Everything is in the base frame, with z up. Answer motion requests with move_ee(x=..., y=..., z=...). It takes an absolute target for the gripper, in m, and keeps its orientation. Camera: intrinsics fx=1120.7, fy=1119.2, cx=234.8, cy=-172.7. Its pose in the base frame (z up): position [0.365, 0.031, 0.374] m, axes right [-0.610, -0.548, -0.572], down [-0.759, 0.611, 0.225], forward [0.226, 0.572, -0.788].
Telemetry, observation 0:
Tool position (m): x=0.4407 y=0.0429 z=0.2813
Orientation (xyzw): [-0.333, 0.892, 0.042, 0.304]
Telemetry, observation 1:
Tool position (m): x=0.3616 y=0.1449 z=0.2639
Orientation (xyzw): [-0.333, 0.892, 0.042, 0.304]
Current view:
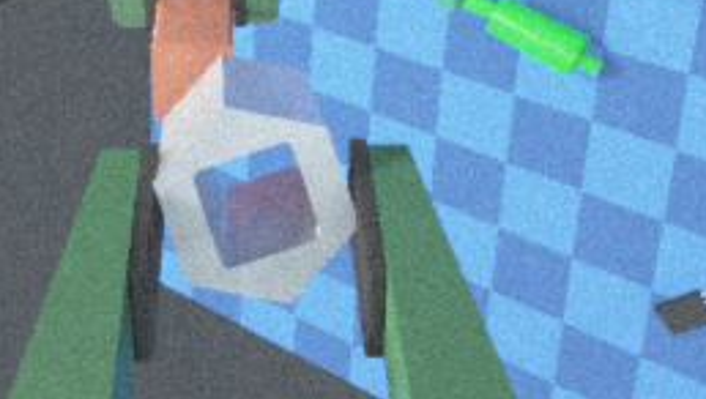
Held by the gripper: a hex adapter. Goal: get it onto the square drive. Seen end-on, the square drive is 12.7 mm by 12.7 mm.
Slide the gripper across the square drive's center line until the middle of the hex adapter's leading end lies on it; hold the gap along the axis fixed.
move_ee(x=0.3705, y=0.1454, z=0.2688)
